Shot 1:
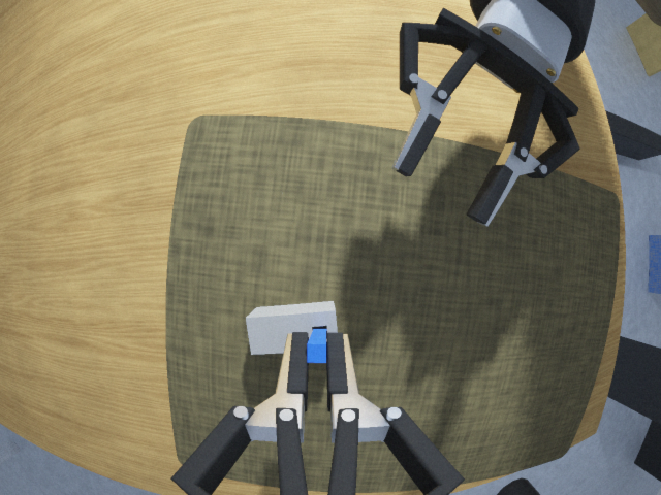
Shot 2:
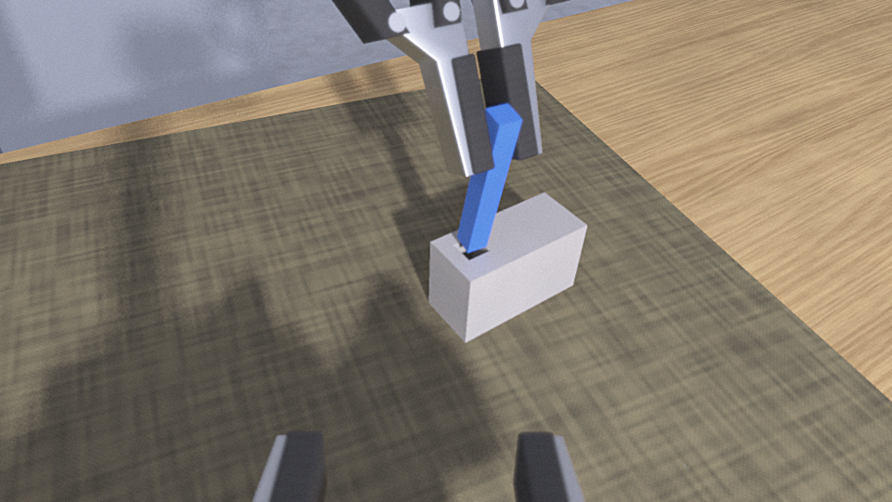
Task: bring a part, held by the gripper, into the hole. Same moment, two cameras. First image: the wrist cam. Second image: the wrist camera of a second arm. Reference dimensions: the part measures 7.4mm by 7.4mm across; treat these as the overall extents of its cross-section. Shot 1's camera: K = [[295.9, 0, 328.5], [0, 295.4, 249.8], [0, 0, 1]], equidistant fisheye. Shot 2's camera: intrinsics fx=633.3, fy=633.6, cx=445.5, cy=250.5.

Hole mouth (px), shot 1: [319, 333]
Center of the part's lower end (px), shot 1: [320, 335]
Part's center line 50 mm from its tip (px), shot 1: [316, 351]
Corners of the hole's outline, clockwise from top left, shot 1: [311, 327], [326, 325], [328, 339], [313, 341]
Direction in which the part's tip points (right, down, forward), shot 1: [-0.01, 0.15, 0.99]
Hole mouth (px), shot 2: [471, 248]
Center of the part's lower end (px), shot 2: [471, 241]
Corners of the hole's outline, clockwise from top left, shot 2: [454, 245], [474, 236], [489, 250], [469, 259]
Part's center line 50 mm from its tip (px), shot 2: [501, 124]
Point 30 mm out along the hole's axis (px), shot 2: [478, 175]
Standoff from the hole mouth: 3 mm
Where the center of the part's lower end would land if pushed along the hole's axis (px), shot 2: [471, 247]
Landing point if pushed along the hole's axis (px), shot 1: [320, 334]
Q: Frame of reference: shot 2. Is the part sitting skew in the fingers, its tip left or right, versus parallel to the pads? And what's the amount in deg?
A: Left, 2°
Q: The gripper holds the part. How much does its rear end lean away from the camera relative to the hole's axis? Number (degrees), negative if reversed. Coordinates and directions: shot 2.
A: -7
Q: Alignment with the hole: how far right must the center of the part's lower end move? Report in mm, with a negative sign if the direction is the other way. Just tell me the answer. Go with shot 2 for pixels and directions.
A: 0
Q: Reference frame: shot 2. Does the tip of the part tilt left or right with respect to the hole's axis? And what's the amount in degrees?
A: Left, 6°
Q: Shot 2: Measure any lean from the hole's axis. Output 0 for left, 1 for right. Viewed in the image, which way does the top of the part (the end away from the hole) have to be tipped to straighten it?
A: 0
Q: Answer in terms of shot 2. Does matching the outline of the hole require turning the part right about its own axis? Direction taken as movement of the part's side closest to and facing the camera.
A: Yes
